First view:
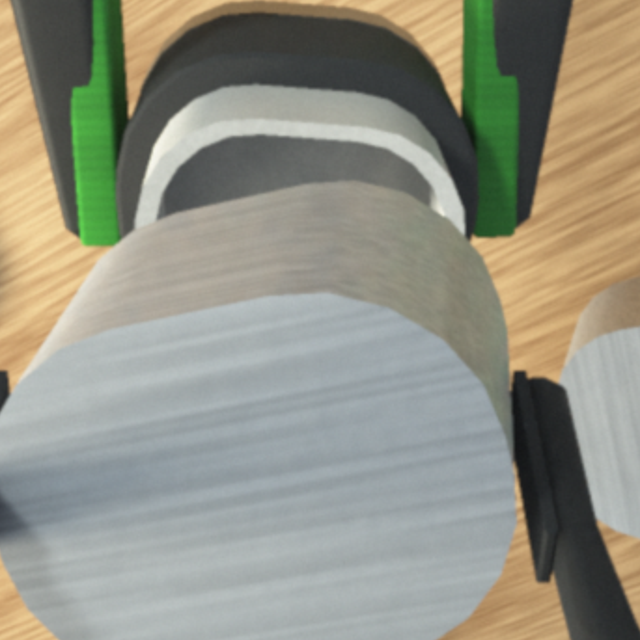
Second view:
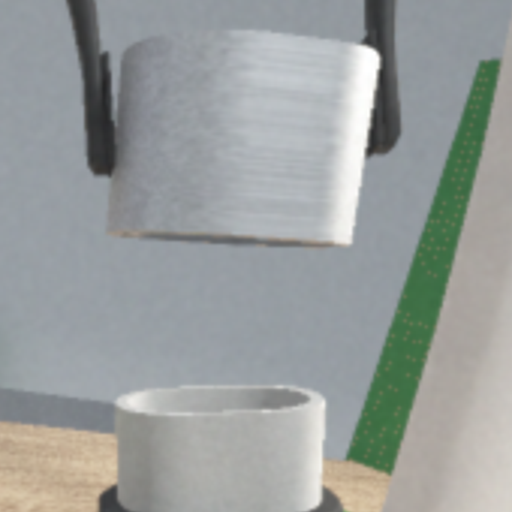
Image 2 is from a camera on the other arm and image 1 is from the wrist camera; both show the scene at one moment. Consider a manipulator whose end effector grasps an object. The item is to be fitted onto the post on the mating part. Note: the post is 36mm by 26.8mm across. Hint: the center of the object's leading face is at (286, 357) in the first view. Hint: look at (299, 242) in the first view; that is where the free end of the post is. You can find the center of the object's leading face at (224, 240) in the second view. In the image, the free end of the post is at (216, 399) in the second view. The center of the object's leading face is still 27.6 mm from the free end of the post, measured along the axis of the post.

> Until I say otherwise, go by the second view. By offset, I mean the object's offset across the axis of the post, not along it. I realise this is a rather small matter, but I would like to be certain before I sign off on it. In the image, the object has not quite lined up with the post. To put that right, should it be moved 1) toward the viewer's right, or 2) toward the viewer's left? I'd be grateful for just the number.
2

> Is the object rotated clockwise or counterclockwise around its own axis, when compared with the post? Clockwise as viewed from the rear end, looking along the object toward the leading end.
Counterclockwise

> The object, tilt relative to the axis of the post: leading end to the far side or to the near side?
Near side

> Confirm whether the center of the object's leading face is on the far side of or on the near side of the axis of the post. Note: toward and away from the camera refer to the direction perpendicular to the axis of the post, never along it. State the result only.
Far side

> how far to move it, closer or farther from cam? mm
closer, 3.3 mm

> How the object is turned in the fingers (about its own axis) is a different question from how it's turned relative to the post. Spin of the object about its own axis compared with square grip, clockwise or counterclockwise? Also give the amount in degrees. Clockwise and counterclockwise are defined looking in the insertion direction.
Counterclockwise, 15.1°

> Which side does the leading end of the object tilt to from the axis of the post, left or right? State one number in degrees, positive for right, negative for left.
-6.1

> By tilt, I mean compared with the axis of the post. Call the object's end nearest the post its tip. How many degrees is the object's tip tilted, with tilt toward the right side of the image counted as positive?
-6.1°

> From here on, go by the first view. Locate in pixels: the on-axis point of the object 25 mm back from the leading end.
(252, 476)

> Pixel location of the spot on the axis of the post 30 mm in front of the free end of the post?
(304, 336)

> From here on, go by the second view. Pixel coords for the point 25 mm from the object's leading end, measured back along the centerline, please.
(243, 87)

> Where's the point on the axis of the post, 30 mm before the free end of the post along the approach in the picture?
(219, 227)

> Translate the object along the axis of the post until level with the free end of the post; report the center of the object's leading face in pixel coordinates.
(222, 395)

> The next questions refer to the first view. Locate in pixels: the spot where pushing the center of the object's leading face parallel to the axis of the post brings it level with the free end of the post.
(284, 268)

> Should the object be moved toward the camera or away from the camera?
toward the camera
